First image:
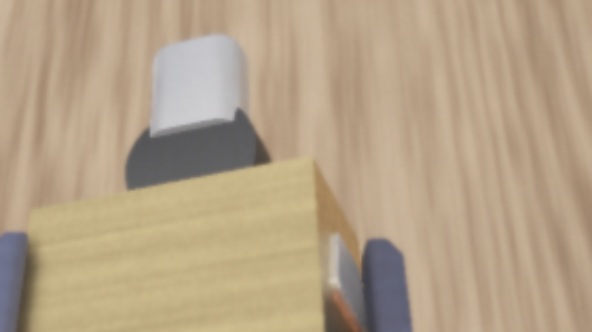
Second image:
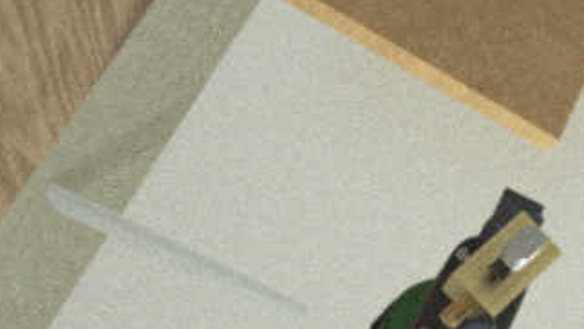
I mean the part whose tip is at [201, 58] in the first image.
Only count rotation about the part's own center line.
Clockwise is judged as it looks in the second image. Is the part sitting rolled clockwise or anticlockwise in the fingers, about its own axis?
clockwise

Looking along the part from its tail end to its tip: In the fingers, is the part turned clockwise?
no

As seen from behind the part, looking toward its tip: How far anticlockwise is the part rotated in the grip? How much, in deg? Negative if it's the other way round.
22

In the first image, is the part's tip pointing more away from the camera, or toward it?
away

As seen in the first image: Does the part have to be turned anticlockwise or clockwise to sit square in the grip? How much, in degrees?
clockwise, 22°
